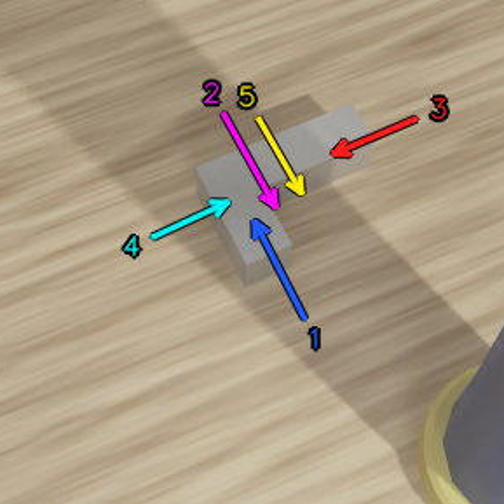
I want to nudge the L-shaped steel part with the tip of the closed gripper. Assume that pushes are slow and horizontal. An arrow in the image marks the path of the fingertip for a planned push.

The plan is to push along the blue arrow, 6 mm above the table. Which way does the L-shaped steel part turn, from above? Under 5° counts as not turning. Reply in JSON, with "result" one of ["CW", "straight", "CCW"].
{"result": "CW"}
